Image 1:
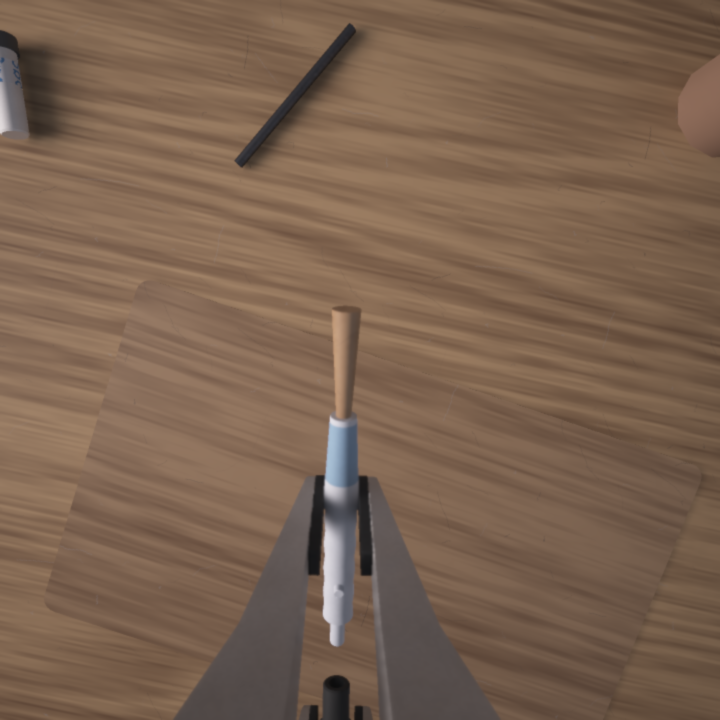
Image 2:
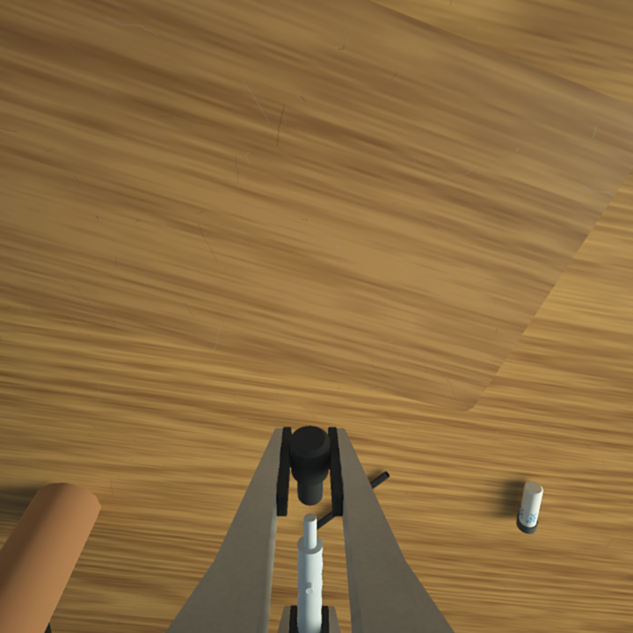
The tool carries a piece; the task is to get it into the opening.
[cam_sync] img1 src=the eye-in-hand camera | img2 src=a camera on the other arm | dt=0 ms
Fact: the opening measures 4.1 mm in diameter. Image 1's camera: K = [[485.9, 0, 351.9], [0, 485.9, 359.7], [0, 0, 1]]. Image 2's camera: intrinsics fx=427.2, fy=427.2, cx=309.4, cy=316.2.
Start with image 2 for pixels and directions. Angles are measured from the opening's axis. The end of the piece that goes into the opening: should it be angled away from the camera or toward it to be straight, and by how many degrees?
Toward the camera, 19.3°
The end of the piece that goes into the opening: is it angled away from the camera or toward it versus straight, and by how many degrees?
Away from the camera, 19.3°
